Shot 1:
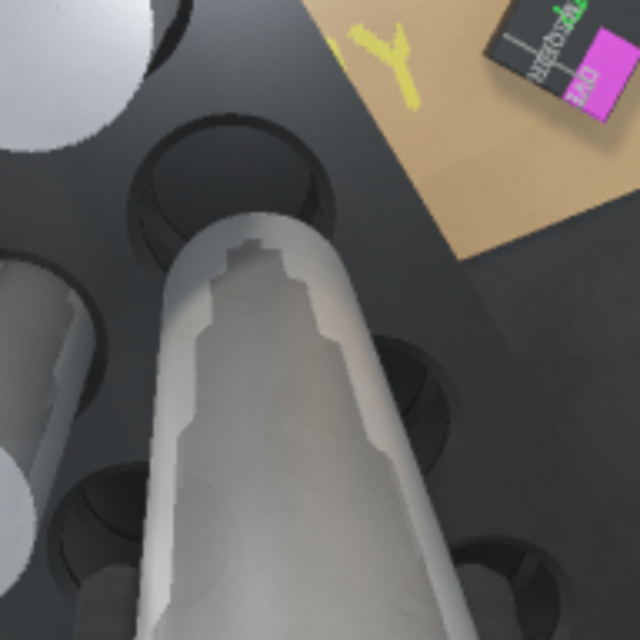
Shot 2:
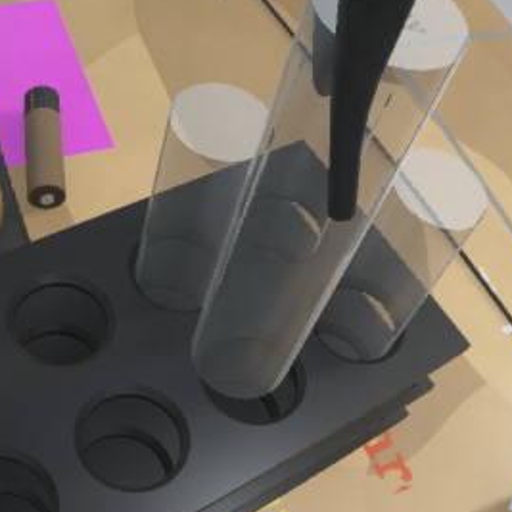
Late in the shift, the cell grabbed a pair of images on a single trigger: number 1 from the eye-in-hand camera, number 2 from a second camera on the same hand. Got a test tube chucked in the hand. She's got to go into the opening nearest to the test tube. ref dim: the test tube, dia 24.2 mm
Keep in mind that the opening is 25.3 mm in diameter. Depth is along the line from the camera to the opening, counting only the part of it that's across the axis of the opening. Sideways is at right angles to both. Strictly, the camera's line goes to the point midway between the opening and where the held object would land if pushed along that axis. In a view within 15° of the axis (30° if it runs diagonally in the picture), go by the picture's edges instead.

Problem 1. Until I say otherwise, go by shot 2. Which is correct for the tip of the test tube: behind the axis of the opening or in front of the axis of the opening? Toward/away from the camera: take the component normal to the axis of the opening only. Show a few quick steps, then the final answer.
Shot 2: leading end at (239, 355), opening at (253, 374)
Shot 1: leading end at (257, 301), opening at (230, 216)
Let g be the gap along the axis, d the offset away from shot 2's camera, and s the offset to the right in shot 2
s ≈ -5.3 mm
In shot 2 it looks 2.7 mm out along the axis: 0.5 g + 0.86 d + 0.02 s = 2.7
In shot 1 it looks 3.5 mm across the axis (right is positive): -0.9 d + 0.43 s = 3.5
Solving: g = 16.7 mm, d = -6.4 mm
Answer: in front
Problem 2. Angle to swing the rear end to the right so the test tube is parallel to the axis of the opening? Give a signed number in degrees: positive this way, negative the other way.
0
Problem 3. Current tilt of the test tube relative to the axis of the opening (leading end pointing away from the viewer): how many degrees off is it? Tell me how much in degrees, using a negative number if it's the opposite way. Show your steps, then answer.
Leading end at (239, 355)
50 mm back along its center line: (290, 240)
If it were straight, that would be at (294, 235)
The difference has a component of 5.9 px toward the viewer
At about 3.94 px/mm, that's 5.9 / 3.94 = 1.5 mm
Its rear end leans asin(1.5 / 50) = 2° that way, so its leading end points away from the viewer
Answer: 2
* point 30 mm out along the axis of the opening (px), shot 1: (230, 271)
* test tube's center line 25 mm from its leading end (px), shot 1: (266, 365)
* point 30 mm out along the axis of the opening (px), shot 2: (282, 317)
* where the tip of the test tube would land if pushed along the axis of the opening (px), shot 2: (226, 384)
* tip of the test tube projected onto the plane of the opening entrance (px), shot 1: (255, 269)
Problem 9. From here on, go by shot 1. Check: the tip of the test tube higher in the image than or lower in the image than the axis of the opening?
lower
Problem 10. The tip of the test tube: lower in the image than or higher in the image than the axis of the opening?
lower
